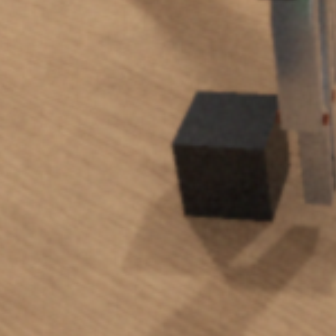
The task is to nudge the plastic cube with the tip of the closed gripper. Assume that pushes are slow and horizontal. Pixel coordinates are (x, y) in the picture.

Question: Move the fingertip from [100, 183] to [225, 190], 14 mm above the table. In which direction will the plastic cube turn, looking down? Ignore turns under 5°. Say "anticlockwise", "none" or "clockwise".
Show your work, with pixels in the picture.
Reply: In the picture, it goes mostly right.
The center of mass is at [234, 155]. Projected to the push's height, it's at [235, 164].
The push's line passes below the center of mass.
Pushing right, below the center of mass, turns it counterclockwise.
Answer: anticlockwise
